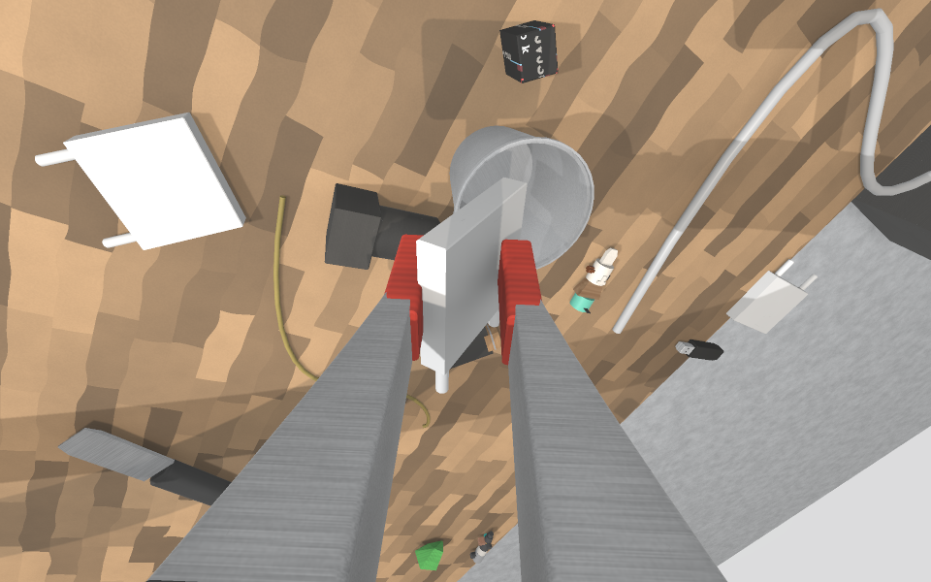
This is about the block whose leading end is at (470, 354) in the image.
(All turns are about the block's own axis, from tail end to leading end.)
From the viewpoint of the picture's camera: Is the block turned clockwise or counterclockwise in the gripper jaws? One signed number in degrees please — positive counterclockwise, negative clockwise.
-28

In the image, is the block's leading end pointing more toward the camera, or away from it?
away

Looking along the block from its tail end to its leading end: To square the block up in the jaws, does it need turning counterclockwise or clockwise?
counterclockwise

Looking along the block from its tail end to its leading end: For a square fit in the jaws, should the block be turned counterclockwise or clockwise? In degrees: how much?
28° counterclockwise

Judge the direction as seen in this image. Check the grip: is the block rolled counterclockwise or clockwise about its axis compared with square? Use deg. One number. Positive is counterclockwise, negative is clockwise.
-28
